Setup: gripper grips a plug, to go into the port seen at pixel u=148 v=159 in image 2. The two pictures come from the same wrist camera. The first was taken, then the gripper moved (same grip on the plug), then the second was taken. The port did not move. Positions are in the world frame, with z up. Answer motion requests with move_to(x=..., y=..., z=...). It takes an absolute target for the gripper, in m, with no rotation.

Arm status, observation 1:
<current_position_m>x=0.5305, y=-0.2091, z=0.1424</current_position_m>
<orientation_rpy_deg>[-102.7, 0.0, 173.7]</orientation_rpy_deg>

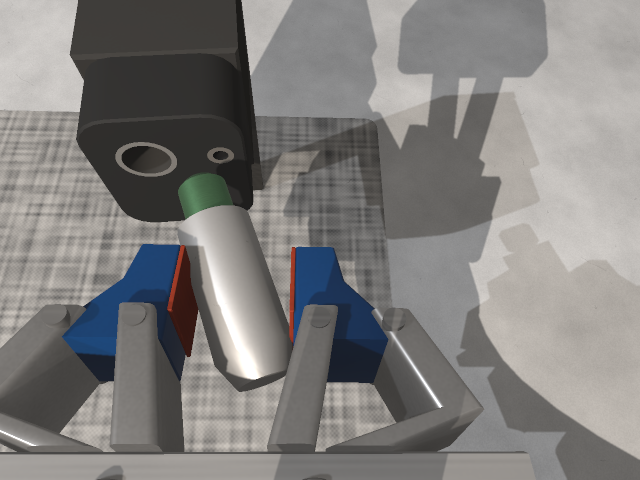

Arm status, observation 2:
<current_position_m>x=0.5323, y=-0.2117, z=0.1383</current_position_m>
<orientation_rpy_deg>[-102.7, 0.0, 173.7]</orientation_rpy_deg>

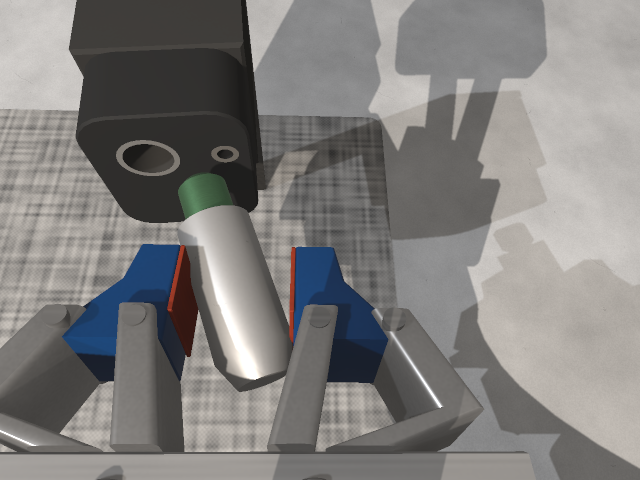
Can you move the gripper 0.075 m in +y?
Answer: move_to(x=0.5323, y=-0.1367, z=0.1383)

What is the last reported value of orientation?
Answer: [-102.7, 0.0, 173.7]
